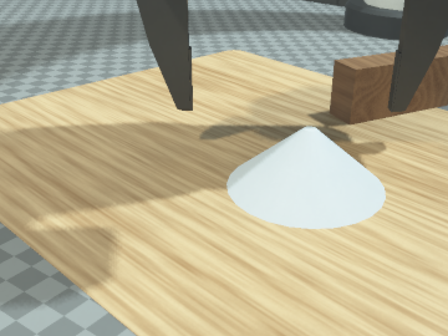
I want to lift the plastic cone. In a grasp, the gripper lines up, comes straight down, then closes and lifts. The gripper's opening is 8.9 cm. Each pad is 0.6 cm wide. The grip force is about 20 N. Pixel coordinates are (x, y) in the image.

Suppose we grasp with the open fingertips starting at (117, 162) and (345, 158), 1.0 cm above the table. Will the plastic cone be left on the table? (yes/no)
yes
